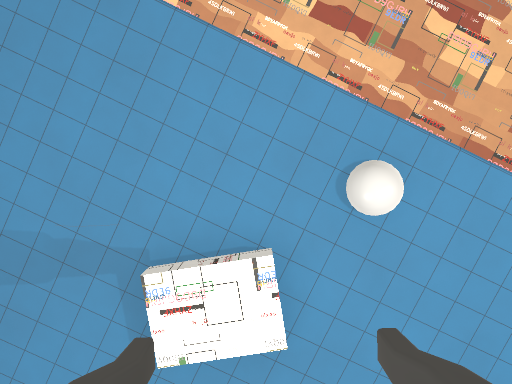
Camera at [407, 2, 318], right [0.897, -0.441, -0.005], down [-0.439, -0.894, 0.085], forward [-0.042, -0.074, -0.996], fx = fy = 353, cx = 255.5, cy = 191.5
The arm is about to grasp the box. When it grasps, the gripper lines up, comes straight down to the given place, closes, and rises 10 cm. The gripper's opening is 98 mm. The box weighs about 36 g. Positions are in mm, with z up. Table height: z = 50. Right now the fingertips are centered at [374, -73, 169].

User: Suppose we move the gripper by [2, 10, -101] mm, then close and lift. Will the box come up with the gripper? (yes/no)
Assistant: no
